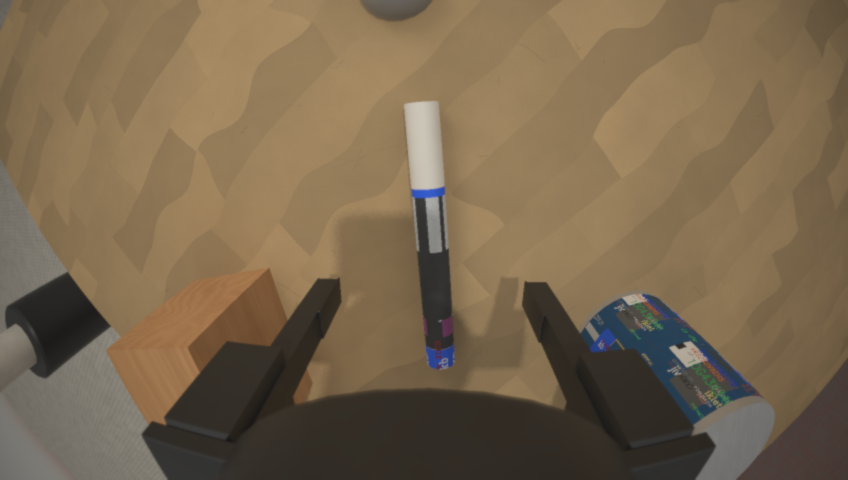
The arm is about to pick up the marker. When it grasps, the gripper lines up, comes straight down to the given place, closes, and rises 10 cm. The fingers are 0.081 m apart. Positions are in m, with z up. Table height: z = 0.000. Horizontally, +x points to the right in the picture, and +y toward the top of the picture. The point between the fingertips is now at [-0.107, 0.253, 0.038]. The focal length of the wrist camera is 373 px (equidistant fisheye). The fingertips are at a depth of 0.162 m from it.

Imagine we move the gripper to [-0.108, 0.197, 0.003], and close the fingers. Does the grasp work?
Yes

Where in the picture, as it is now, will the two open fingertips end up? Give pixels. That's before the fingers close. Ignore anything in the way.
[360, 350] and [497, 353]

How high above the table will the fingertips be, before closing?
0.003 m
